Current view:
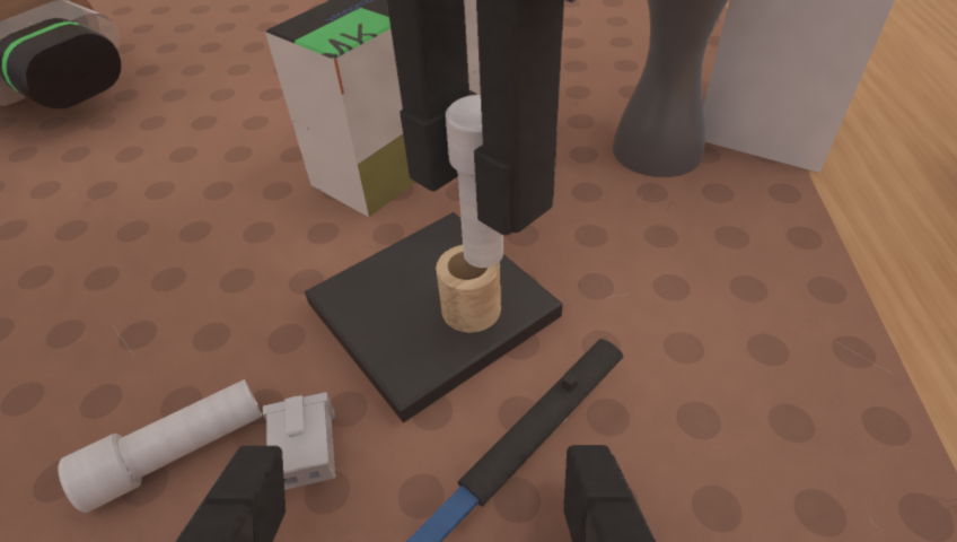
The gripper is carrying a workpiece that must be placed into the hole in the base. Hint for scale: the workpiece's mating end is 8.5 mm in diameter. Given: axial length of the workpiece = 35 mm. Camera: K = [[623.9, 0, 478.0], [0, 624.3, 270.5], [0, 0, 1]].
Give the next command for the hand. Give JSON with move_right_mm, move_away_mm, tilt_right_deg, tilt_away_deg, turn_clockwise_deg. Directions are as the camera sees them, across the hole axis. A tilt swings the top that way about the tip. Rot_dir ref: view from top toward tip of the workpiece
{"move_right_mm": -3.5, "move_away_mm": -2.5, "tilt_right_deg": -1, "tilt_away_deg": 1, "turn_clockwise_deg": 0}

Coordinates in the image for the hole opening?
(467,265)

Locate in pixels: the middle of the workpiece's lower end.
(483,253)

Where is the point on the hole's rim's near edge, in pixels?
(468,279)

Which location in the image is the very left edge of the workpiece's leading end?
(463,254)

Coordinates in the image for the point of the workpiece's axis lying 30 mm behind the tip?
(478,135)

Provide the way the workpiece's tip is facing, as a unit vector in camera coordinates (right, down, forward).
[0.03, 0.69, 0.73]

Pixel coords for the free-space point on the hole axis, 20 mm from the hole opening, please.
(461,191)

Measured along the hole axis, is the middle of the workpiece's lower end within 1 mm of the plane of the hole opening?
Yes

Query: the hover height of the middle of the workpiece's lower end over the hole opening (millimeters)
0.7 mm

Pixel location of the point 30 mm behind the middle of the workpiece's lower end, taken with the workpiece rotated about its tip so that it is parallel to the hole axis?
(477,134)

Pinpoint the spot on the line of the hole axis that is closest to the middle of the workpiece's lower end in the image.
(467,262)

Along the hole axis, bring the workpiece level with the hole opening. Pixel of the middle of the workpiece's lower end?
(483,255)
